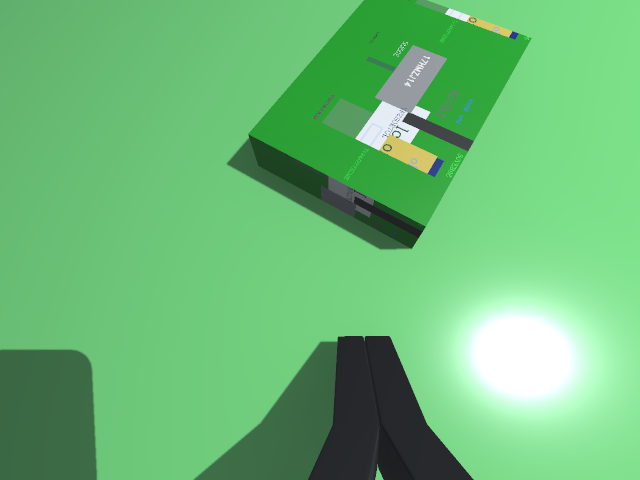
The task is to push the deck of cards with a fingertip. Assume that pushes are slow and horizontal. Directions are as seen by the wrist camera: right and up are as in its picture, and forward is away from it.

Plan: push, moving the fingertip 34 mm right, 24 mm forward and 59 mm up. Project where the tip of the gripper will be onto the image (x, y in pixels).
(452, 163)

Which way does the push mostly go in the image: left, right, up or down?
up

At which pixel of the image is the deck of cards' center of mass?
(393, 102)

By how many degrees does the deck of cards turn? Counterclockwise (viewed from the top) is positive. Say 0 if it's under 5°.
25
